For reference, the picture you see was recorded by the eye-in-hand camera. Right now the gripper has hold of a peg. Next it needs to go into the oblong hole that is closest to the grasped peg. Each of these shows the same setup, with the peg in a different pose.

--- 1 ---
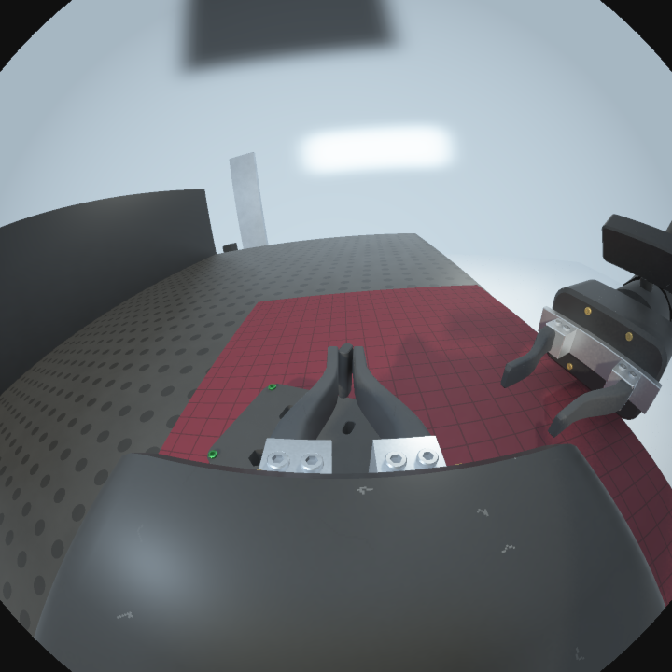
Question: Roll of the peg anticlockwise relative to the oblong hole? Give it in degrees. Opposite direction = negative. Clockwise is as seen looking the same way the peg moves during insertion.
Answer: 0
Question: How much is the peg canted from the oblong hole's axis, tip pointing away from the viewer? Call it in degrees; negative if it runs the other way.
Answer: -3
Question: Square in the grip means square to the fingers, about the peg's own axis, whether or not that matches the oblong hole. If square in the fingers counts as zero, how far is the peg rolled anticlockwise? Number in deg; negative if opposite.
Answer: -22
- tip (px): [344, 393]
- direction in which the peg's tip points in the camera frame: [0.00, 0.90, 0.43]

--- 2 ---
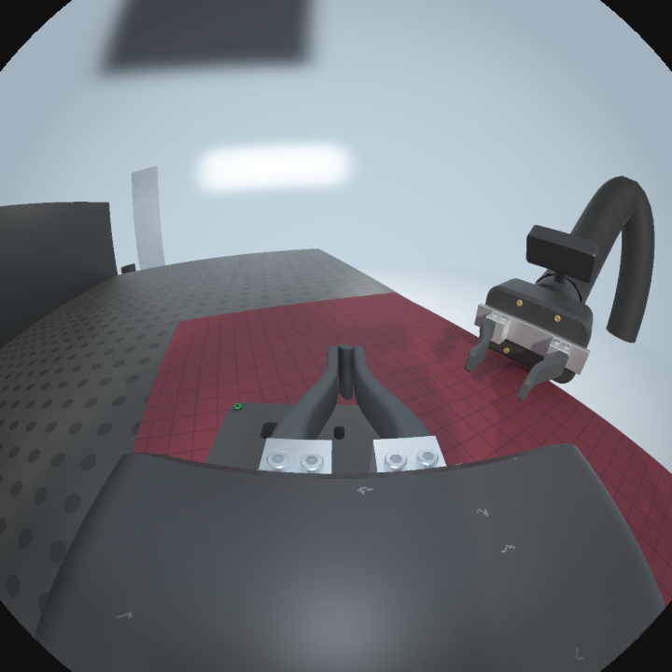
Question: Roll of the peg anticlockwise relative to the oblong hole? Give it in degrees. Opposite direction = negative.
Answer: 22
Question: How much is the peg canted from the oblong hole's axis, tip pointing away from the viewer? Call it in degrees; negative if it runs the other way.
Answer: -8
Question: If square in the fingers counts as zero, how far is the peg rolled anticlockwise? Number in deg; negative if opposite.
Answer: 22
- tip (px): [345, 395]
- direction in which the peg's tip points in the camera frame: [0.03, 0.95, 0.30]

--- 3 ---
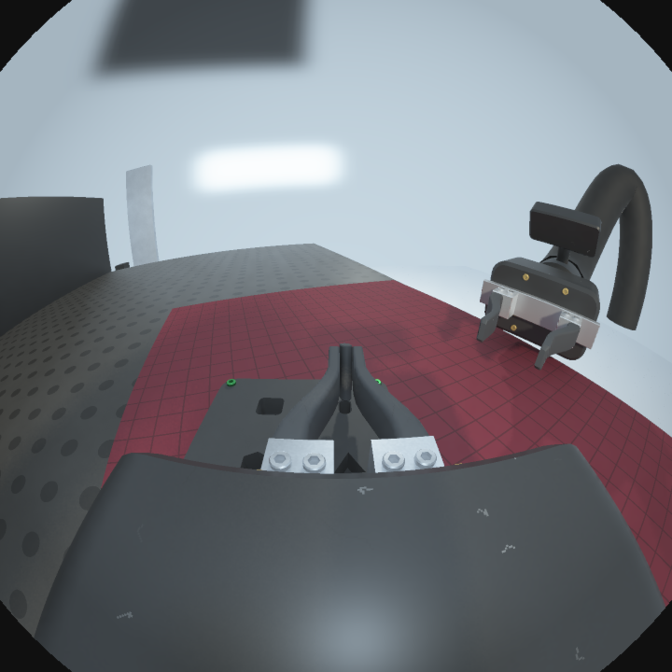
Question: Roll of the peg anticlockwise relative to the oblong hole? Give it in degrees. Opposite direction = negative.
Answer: 8
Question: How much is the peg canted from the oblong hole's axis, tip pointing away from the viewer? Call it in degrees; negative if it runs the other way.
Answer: -20
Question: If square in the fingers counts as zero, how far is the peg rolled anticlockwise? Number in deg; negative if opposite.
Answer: 9
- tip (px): [345, 397]
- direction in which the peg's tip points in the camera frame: [-0.01, 1.00, 0.10]

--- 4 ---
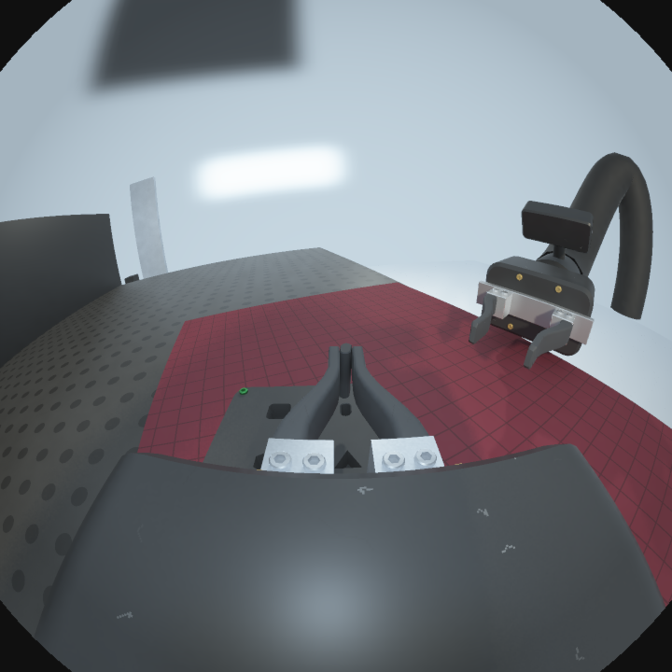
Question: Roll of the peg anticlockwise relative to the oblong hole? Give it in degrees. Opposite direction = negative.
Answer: -9
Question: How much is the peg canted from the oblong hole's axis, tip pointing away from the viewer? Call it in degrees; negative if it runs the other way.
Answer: 0
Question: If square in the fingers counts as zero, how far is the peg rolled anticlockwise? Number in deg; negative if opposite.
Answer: -9
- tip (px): [344, 393]
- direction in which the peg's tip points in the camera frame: [0.00, 0.90, 0.43]
